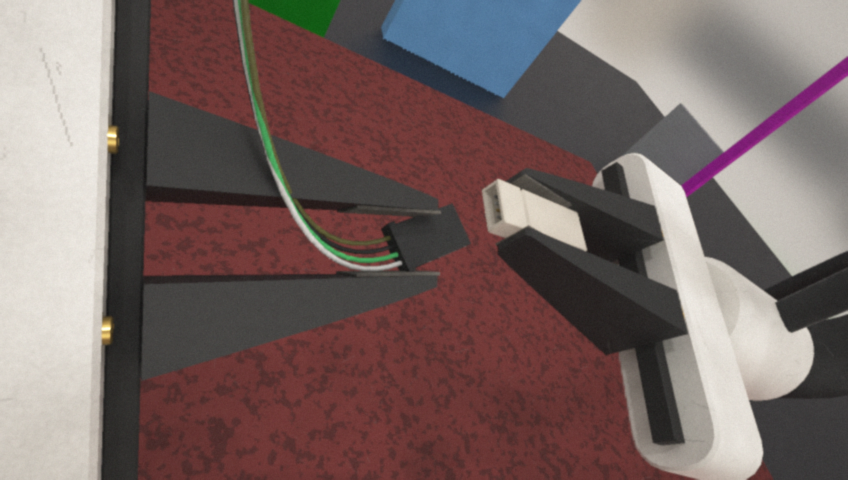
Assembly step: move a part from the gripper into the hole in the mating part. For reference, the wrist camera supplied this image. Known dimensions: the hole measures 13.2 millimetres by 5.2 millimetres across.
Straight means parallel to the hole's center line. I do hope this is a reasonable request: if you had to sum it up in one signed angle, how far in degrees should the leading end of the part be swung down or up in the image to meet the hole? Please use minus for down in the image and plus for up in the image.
-31°
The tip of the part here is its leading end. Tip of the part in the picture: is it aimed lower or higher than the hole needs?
higher
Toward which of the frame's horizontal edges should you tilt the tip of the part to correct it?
Toward the bottom edge
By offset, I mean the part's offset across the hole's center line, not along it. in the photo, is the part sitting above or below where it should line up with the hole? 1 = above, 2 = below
2
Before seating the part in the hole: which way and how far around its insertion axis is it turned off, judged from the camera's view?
clockwise 7°
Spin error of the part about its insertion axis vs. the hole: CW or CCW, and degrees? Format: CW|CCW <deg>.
CW 7
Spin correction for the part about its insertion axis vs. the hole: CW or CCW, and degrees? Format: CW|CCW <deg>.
CCW 7
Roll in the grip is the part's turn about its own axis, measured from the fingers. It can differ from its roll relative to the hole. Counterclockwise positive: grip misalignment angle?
+16°
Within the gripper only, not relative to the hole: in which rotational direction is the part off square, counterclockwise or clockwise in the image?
Counterclockwise
